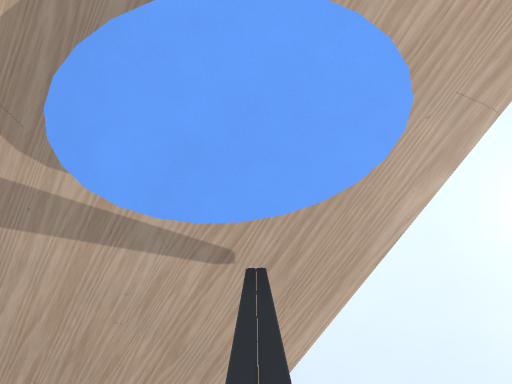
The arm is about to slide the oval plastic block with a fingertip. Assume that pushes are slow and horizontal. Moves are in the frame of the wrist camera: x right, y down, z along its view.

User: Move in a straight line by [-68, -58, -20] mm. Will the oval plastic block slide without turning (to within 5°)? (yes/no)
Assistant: no
